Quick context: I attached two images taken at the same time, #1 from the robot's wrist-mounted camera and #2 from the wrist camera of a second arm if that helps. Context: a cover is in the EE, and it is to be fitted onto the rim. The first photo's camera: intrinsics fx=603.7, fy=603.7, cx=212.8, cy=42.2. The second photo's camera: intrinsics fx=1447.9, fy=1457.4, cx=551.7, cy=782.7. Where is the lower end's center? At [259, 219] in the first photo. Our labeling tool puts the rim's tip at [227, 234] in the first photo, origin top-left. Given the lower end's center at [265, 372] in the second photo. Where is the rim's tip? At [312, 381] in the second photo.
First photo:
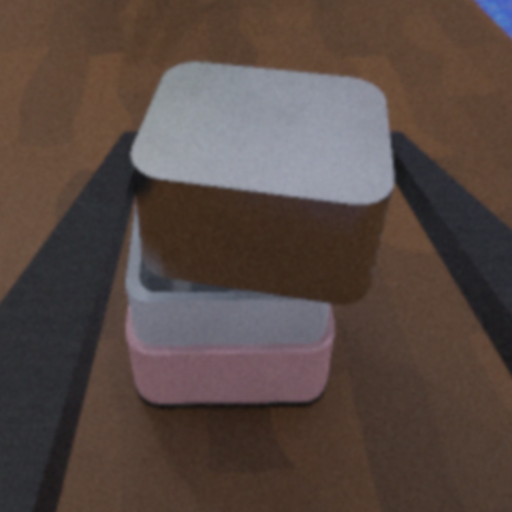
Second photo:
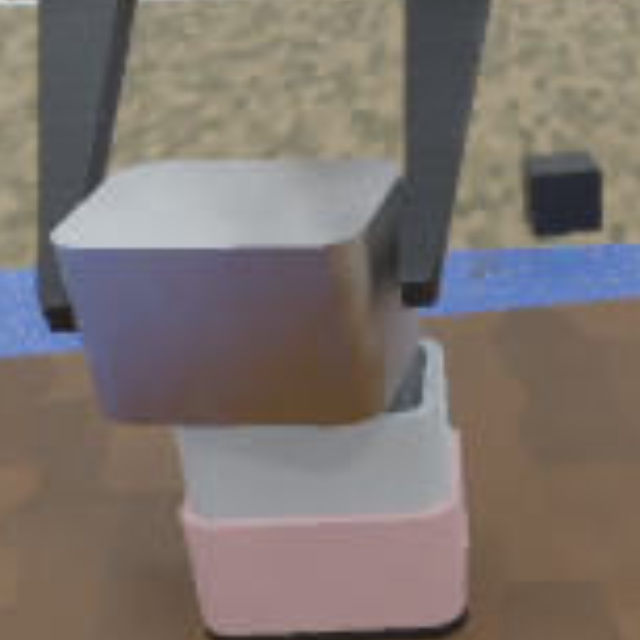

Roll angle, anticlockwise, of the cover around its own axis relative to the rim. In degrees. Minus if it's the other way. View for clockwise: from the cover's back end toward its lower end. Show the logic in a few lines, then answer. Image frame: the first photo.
Across its lower end, its midline runs from [155, 205] to [369, 234]
Matched to the rim, that would run from [152, 219] to [367, 219]
So it's rolled about 10° clockwise
Answer: -10
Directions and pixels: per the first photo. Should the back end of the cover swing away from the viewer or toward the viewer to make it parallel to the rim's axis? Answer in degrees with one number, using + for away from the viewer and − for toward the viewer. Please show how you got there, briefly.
If it were straight, the cover would be seen about 40° from end-on
It's seen about 42° from end-on
Its back end leans 42 - 40 = 2° away from the viewer, so its lower end points toward the viewer
Answer: -2
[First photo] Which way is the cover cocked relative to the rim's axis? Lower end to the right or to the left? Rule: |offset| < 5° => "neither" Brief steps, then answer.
Lower end at [259, 219]
30 mm back along its center line: [265, 127]
If it were straight, that would be at [262, 130]
The difference has a component of 3.1 px to the right
At about 4.46 px/mm, that's 3.1 / 4.46 = 0.7 mm
Its back end leans asin(0.7 / 30) = 1° that way, so its lower end points to the left
Answer: neither
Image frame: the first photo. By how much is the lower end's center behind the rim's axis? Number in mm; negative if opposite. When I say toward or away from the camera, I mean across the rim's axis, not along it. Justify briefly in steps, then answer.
The first photo: lower end at [259, 219], rim at [227, 234]
The second photo: lower end at [265, 372], rim at [312, 381]
Let g be the gap along the axis, d the offset away from the first photo's camera, and s the offset to the right in the first photo
s ≈ 8.0 mm
In the first photo it looks 3.4 mm out along the axis: 0.62 g + 0.78 d - 0.03 s = 3.4
In the second photo it looks 2.4 mm out along the axis: 0.92 g - 0.38 d + 0.08 s = 2.4
Solving: g = 2.9 mm, d = 2.4 mm
Answer: 2.4
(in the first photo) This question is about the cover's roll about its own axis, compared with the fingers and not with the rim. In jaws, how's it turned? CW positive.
+10°
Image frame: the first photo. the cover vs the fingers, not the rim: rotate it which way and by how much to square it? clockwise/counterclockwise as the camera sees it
counterclockwise, 10°
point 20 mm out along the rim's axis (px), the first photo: [227, 178]
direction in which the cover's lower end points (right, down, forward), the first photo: [0.00, 0.85, 0.53]
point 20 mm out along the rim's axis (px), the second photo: [296, 275]
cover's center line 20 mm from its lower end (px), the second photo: [244, 266]
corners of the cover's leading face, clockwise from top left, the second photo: [166, 324], [430, 325], [380, 428], [86, 424]
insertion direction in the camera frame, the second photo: [0.03, 0.78, 0.63]
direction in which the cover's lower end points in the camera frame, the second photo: [0.06, 0.75, 0.65]
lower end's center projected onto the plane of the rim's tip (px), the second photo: [268, 387]
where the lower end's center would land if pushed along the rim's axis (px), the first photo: [259, 227]
